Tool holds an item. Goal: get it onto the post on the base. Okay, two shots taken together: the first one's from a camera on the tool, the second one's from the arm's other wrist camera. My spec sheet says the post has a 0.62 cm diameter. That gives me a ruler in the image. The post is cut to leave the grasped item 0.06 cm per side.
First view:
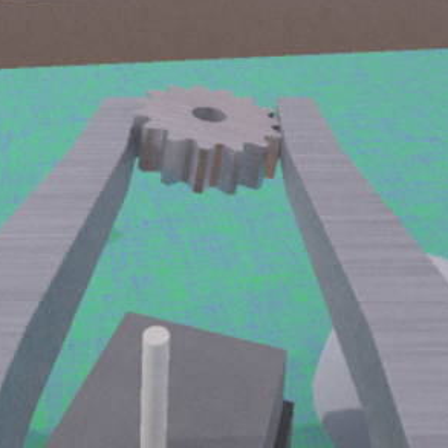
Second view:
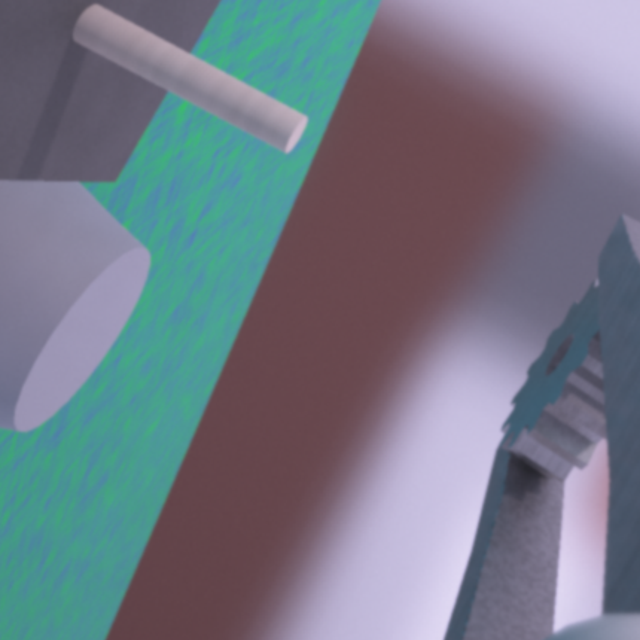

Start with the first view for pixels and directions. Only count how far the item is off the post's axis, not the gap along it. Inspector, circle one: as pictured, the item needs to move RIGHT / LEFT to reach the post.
Left

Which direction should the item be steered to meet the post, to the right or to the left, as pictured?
It should be steered to the left.

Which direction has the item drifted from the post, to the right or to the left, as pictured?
It has drifted to the right.

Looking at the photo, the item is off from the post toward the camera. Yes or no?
Yes

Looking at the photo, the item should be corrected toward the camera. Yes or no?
No

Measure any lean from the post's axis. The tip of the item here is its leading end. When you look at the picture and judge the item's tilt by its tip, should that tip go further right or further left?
The tip should go further right.

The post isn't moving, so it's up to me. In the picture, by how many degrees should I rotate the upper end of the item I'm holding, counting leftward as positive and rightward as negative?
6°

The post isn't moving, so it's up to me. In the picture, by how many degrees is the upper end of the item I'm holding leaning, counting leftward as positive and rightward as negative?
-6°
